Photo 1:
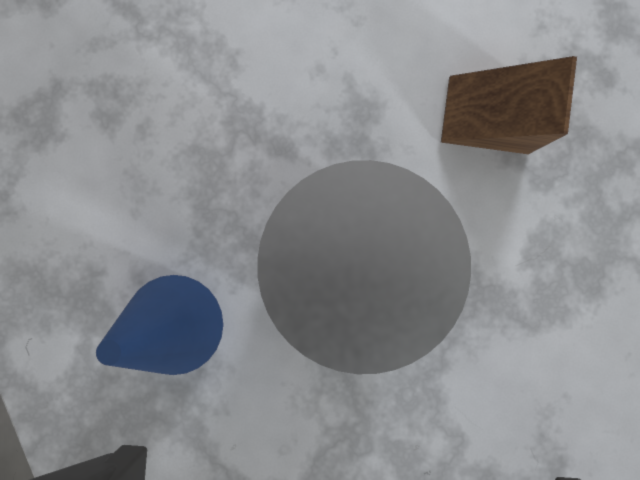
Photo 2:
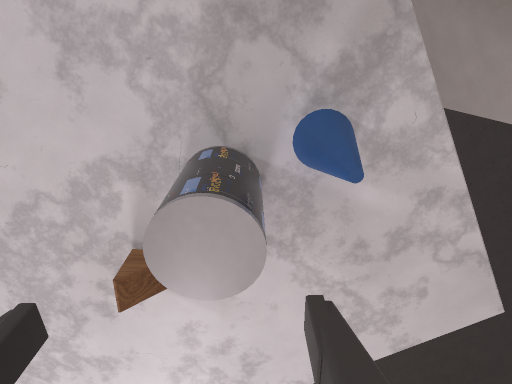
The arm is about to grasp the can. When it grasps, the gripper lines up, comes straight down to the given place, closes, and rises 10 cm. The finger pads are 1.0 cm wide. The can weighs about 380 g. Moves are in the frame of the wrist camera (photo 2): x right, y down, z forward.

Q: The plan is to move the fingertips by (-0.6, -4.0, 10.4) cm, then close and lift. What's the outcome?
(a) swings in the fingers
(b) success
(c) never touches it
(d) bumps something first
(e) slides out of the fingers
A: e

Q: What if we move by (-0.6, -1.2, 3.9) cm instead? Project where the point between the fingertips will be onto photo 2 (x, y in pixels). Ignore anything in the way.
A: (184, 246)

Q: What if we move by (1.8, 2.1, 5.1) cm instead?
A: (246, 315)

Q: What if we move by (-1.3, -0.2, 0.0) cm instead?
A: (128, 307)

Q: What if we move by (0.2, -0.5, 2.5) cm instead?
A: (198, 275)
